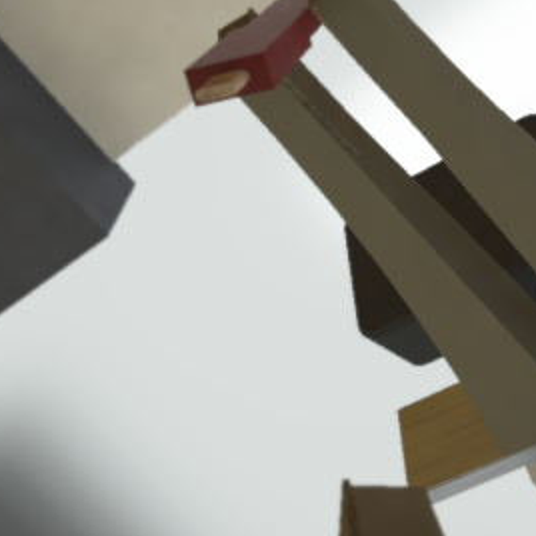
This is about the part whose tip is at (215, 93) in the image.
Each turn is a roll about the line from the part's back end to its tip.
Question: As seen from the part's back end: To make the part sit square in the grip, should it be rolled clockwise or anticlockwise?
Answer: clockwise

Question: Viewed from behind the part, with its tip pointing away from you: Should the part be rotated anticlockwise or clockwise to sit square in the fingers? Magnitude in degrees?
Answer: 16.0° clockwise
